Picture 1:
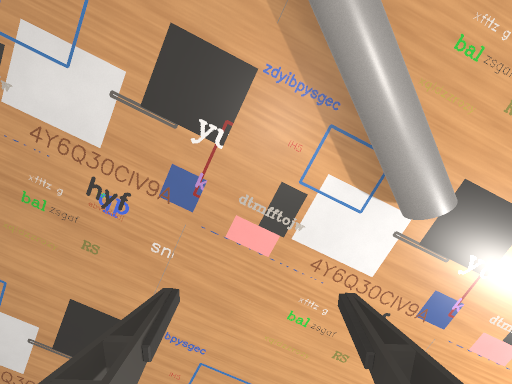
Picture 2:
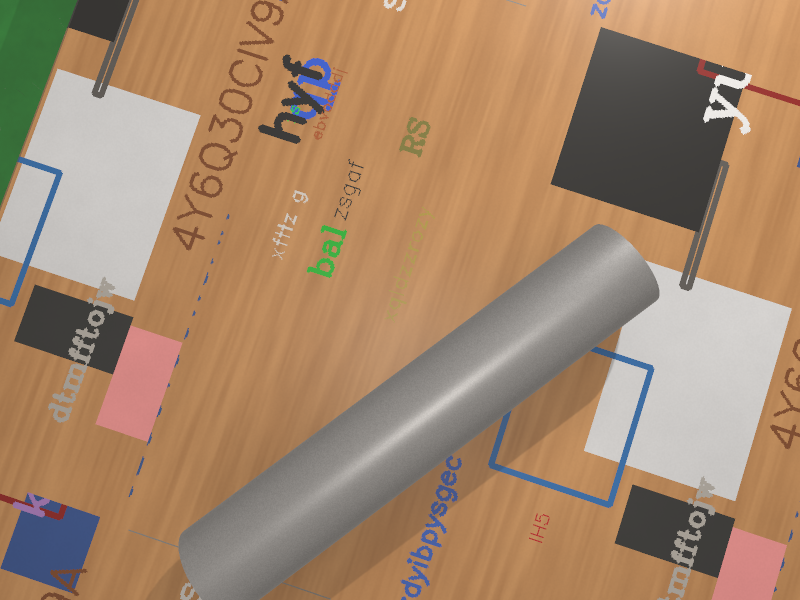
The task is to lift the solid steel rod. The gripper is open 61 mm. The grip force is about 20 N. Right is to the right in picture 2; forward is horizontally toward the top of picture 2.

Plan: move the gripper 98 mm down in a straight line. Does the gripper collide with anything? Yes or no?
No
